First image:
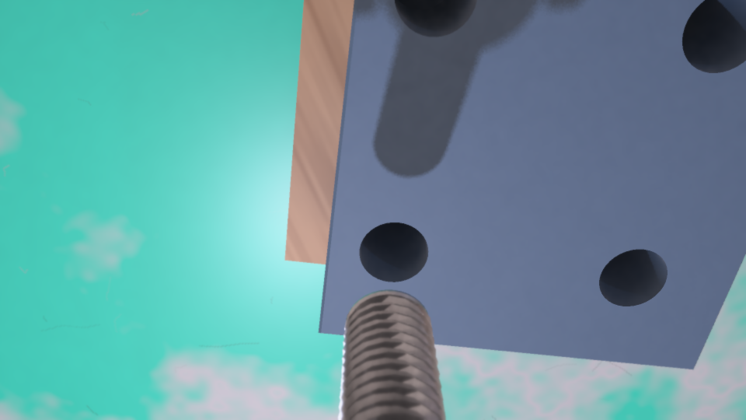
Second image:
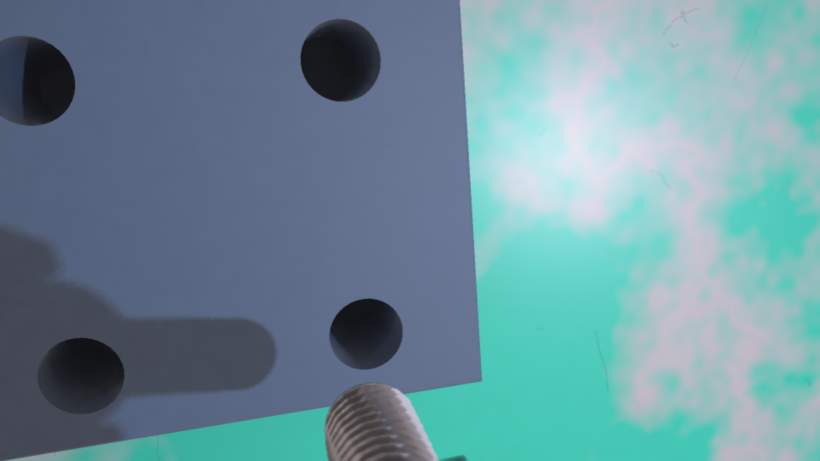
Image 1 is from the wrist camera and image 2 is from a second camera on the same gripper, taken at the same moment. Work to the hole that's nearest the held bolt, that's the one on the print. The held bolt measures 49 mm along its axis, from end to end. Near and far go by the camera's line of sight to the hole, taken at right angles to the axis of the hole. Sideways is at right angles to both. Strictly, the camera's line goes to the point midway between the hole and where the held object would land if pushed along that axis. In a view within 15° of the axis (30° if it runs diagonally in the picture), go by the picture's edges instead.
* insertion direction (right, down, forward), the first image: [-0.01, -0.44, 0.90]
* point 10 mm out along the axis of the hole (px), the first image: [396, 283]
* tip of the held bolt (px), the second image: [369, 423]
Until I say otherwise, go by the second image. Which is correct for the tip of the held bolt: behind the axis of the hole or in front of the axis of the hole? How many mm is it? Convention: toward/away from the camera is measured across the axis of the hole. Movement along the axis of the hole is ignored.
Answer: behind, 1 mm
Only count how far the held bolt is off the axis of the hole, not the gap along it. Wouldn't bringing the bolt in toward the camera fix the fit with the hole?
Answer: Yes
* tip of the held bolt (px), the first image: [387, 323]
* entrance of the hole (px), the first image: [393, 252]
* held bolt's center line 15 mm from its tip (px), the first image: [391, 401]
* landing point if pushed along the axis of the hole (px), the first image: [383, 232]
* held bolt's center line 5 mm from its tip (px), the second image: [375, 442]
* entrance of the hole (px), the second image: [366, 334]
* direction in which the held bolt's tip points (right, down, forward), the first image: [-0.01, -0.43, 0.90]
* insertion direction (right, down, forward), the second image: [-0.21, -0.18, 0.96]
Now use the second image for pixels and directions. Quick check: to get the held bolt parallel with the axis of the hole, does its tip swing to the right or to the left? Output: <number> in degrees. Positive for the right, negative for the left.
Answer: -1
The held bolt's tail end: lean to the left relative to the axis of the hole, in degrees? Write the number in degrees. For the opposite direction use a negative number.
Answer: 1
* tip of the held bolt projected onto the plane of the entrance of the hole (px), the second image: [344, 351]
